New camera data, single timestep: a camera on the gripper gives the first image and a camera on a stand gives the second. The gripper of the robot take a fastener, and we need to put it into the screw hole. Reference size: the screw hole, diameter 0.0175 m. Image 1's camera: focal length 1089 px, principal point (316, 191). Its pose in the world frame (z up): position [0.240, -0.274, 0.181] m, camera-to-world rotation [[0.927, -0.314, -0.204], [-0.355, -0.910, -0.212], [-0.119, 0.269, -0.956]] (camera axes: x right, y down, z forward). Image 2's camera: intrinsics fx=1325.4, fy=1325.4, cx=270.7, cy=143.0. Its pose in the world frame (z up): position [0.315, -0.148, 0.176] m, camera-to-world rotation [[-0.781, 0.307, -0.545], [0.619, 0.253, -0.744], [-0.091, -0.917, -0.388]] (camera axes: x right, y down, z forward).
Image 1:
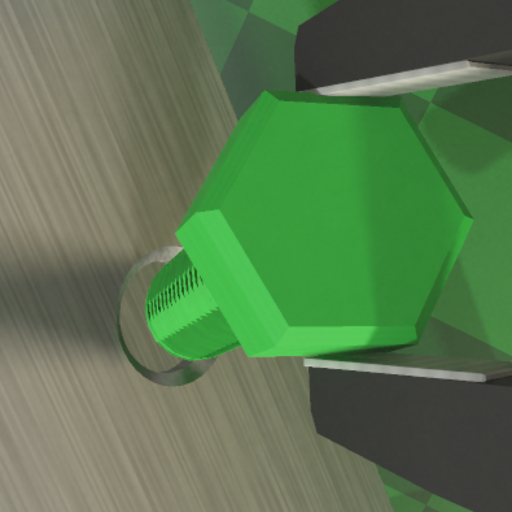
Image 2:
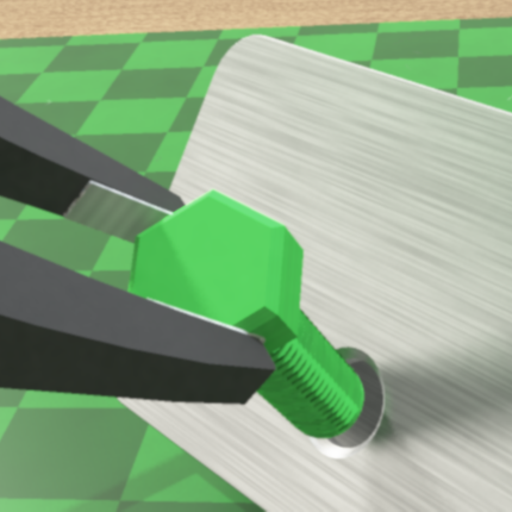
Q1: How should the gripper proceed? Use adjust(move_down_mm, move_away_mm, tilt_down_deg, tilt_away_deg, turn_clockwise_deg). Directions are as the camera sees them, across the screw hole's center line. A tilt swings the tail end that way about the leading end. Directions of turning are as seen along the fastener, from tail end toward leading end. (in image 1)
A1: adjust(0.9, 0.4, 7, 25, 0)
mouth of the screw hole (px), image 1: (174, 315)
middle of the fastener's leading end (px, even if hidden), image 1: (195, 308)
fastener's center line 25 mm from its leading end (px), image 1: (238, 281)
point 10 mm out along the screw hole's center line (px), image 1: (215, 313)
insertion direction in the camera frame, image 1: [-0.70, 0.11, 0.70]
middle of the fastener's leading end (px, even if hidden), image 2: (325, 400)
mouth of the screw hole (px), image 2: (342, 401)
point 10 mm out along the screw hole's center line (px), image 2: (307, 395)
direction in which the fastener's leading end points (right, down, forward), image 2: [0.33, 0.46, 0.83]
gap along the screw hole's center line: 6 mm
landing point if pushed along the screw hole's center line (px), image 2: (345, 403)
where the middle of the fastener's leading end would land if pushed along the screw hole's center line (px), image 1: (172, 309)
